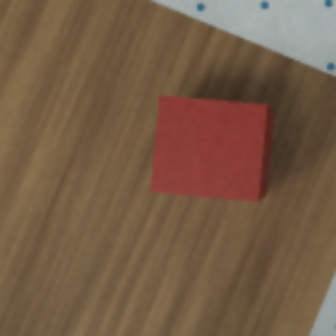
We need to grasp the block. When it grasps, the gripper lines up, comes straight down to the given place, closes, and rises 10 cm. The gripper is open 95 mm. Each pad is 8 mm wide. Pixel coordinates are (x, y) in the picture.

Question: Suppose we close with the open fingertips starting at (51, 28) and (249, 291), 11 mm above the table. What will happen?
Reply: A finger catches its edge, and pushes it aside.
